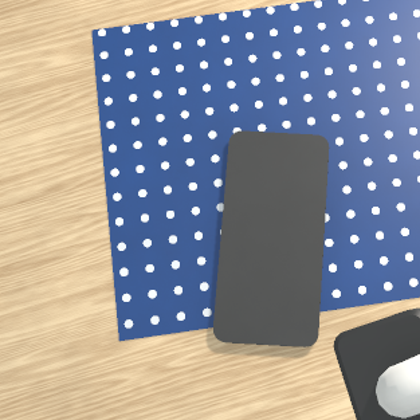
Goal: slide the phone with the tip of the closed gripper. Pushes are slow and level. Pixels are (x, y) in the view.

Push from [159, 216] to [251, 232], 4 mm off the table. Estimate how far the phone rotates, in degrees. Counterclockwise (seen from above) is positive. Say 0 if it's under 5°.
0
